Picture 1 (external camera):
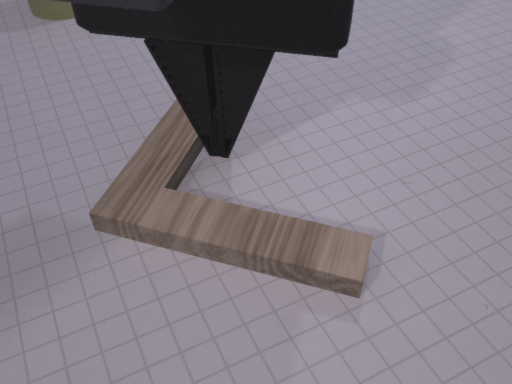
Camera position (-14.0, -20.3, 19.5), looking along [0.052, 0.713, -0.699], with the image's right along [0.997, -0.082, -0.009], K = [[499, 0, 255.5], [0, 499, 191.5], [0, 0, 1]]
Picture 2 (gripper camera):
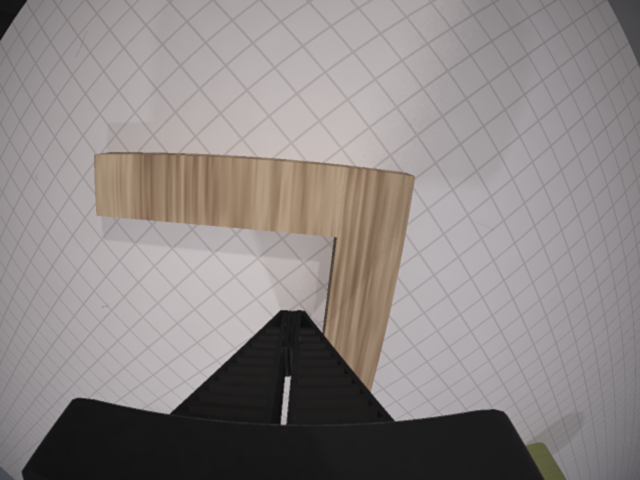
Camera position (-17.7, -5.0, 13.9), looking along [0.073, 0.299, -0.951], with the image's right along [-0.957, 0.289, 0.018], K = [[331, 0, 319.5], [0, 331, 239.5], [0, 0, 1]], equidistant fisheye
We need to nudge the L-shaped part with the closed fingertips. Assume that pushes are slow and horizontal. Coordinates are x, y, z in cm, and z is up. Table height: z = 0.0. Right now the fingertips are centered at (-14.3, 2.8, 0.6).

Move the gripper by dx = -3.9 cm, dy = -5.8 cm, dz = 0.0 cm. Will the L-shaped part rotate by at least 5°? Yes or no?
Yes

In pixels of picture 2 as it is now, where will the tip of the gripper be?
(339, 179)

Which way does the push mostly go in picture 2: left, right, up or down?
up
